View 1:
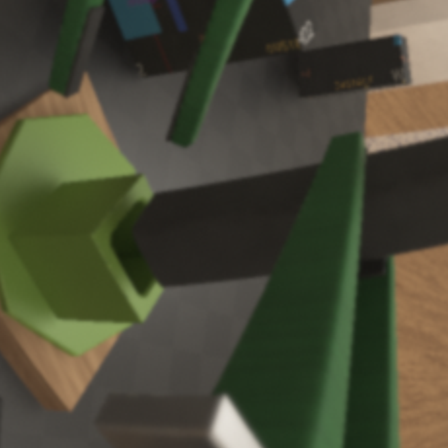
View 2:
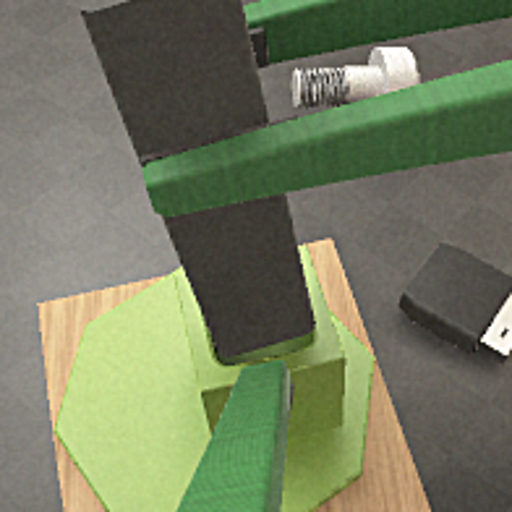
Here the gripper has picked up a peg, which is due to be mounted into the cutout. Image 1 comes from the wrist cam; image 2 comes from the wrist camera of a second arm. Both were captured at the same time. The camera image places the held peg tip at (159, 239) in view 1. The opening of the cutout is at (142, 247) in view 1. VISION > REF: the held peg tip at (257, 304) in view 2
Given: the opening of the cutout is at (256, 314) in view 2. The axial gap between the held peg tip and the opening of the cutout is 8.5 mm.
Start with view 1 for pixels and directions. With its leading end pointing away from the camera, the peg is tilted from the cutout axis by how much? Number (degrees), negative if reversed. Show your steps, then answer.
If it were straight, the peg would be seen about 55° from end-on
It's seen about 61° from end-on
Its back end leans 61 - 55 = 6° away from the camera, so its leading end points towards the camera
Answer: -6

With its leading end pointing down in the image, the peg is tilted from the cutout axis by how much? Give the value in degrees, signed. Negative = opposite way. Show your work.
Leading end at (159, 239)
50 mm back along its center line: (304, 217)
If it were straight, that would be at (299, 227)
The difference has a component of 8.8 px up in the image
At about 3.32 px/mm, that's 8.8 / 3.32 = 2.7 mm
Its back end leans asin(2.7 / 50) = 3° that way, so its leading end points down in the image
Answer: +3

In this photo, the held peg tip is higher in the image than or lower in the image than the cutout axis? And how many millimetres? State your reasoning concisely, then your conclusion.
Leading end at (159, 239), cutout at (142, 247)
Gap along the axis ≈ 8.5 mm
Pushed straight in, it lands at (138, 240)
Its miss has a component of 6.6 px up in the image
Scale that way ≈ 2.96 px/mm
Offset = 6.6 / 2.96 = 2.2 mm
Answer: 2.2 mm higher

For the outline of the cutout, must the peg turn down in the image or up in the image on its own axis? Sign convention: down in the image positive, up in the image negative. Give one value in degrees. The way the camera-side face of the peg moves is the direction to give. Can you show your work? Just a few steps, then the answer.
Across its leading end, its midline runs from (144, 208) to (173, 268)
Matched to the cutout, that would run from (144, 208) to (173, 268)
So it's rolled about 0°
Answer: 0

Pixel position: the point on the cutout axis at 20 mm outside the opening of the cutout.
(192, 244)

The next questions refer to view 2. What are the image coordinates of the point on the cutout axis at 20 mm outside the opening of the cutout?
(250, 268)

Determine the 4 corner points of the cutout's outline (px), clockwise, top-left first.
(198, 286), (291, 265), (316, 343), (218, 366)

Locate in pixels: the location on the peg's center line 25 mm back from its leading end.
(238, 245)

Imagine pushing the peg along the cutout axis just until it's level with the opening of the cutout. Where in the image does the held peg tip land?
(259, 323)

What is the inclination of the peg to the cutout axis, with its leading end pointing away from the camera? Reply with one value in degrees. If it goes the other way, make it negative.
0

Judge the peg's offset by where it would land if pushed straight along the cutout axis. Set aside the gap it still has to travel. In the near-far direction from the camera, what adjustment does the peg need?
Move it farther from the camera.

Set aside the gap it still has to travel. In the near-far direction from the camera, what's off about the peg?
It's too near the camera.
